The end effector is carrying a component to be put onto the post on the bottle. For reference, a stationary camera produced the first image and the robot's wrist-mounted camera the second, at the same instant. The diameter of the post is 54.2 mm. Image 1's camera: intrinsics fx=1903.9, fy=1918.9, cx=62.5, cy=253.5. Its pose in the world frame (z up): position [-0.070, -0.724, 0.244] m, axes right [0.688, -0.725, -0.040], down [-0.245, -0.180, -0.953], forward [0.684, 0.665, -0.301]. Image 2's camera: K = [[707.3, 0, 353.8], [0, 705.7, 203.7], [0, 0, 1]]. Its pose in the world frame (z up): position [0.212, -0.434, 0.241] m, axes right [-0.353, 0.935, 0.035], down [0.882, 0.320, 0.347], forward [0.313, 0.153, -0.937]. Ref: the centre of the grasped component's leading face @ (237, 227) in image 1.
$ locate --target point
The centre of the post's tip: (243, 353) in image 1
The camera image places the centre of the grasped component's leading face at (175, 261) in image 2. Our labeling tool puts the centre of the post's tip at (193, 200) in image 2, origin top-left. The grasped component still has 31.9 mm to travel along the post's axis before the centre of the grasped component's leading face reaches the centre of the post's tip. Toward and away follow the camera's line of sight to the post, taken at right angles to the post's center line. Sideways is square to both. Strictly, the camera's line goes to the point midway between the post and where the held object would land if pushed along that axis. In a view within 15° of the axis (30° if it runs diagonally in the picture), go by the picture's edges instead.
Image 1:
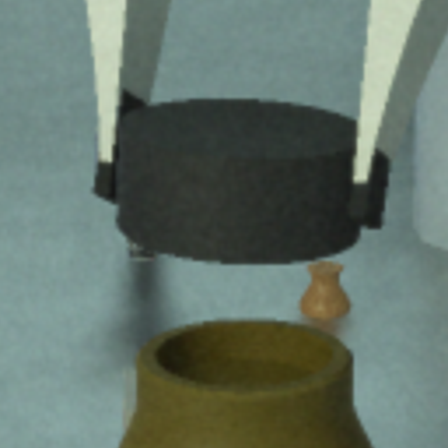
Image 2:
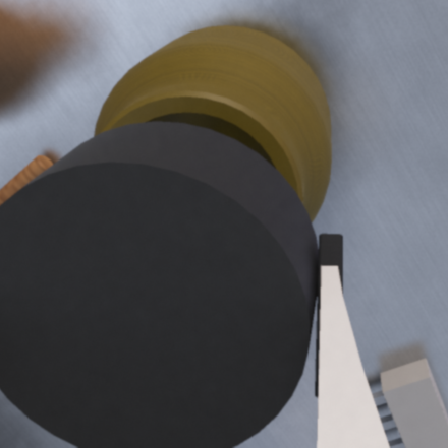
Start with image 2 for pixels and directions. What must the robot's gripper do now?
Tilt the component's rear end 2° right and 3° to the near side, pivoting on its leading end. Move the component 2.5 mm left and 0.9 mm to the near side. Then slide it straight on.
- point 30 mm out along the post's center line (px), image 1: (242, 238)
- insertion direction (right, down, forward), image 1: [0.04, 0.95, 0.30]
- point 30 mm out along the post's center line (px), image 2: (167, 249)
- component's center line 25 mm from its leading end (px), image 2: (137, 325)
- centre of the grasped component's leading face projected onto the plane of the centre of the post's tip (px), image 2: (201, 207)
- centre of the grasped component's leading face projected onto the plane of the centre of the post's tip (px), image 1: (239, 350)

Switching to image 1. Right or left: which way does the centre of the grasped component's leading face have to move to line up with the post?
right

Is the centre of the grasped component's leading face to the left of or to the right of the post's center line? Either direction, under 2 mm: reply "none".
none
